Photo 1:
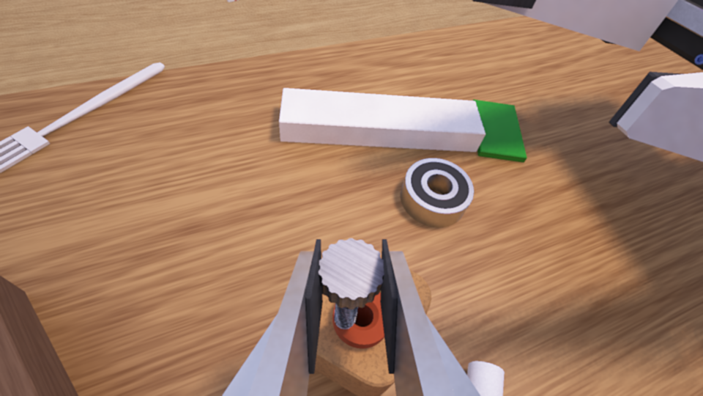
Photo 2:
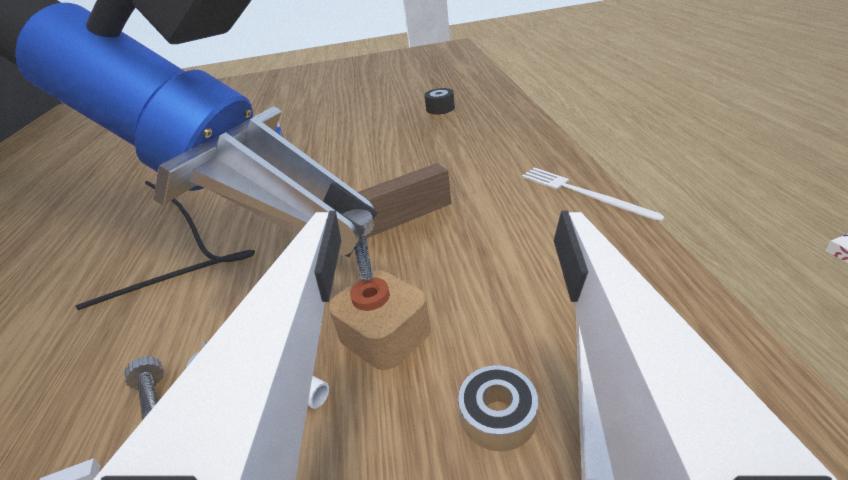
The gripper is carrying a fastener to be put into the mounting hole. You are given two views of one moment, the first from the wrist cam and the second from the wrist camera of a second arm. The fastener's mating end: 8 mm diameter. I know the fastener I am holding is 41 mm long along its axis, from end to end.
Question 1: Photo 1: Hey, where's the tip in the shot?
(344, 318)
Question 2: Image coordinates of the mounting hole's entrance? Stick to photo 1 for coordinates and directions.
(362, 313)
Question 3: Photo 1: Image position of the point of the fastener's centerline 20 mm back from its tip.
(347, 297)
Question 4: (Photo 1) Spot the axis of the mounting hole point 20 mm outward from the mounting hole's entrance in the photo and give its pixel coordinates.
(370, 294)
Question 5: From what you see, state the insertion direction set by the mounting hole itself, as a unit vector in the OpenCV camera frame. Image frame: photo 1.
[-0.10, 0.58, 0.81]
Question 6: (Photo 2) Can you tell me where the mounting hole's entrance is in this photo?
(369, 290)
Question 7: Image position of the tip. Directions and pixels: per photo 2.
(366, 276)
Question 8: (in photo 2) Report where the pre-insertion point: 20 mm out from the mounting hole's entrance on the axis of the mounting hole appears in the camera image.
(362, 264)
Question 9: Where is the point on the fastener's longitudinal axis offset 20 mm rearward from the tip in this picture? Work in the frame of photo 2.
(361, 249)
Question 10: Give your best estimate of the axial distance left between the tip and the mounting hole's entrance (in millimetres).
4 mm
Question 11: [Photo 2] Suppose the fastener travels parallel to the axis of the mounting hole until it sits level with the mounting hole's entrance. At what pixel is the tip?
(367, 281)
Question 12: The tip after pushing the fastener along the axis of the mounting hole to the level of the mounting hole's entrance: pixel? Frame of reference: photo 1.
(343, 322)
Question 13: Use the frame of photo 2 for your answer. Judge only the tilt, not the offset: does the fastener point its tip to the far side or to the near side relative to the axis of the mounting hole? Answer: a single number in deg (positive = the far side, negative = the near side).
-1
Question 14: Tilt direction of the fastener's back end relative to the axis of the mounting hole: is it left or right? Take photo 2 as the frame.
Right
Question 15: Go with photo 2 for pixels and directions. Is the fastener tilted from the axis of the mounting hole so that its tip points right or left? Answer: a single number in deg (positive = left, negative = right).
3
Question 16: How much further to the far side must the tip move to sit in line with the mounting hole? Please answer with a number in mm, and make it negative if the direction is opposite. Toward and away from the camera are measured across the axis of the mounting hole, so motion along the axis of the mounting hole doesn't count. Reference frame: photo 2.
-8
